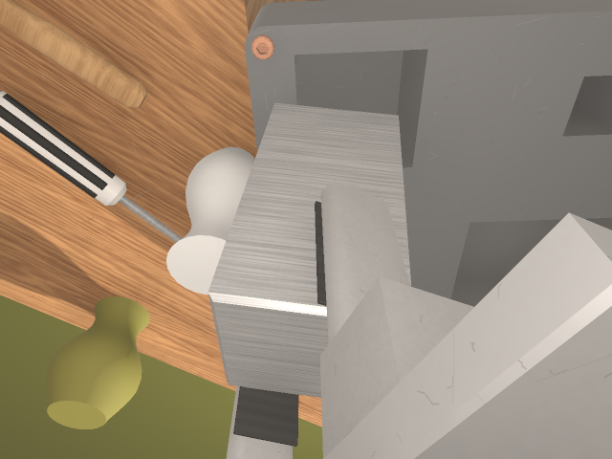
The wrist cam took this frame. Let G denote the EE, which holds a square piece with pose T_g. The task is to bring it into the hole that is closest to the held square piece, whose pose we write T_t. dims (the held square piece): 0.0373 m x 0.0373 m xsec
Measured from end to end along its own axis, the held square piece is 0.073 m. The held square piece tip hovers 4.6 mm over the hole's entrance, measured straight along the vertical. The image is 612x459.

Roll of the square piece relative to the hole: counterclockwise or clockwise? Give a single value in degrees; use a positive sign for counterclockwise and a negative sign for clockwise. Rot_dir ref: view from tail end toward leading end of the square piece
-5

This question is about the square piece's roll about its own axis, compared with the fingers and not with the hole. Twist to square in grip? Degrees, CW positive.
+20°

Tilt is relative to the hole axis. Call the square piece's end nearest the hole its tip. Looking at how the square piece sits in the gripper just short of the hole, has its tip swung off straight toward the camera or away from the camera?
Its tip has swung 6° toward the camera.

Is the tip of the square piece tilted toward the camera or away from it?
toward

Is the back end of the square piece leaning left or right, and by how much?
Left, 8°

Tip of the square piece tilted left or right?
Right

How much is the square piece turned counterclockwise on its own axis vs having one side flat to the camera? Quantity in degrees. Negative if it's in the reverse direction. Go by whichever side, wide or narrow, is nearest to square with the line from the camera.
1

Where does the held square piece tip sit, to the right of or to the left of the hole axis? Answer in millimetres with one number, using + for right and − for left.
-11.1

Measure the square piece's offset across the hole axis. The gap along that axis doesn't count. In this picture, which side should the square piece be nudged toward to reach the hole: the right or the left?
It should be nudged toward the right.

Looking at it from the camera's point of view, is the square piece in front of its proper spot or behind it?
behind

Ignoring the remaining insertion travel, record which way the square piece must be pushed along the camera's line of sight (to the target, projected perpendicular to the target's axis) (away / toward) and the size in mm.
Toward, 10.7 mm
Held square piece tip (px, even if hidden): (331, 158)
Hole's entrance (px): (358, 115)
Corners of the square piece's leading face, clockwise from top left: (279, 104), (393, 116), (375, 203), (279, 192)
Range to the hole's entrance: 14.0 cm
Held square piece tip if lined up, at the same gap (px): (359, 121)
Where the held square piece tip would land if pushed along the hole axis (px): (330, 151)
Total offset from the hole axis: 15.4 mm
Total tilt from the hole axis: 10°
